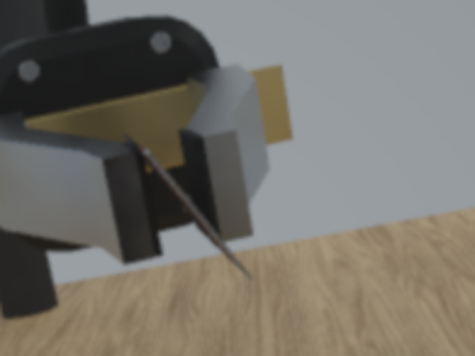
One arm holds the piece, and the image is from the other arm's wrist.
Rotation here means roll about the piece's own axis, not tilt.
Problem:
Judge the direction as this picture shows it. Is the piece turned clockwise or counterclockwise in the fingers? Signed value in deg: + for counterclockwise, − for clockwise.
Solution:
28
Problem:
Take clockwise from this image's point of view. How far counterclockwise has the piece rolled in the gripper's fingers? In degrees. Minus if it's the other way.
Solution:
28
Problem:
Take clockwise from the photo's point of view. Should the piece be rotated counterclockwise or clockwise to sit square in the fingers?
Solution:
clockwise
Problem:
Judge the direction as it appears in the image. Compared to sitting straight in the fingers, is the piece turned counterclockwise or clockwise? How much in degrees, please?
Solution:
28° counterclockwise
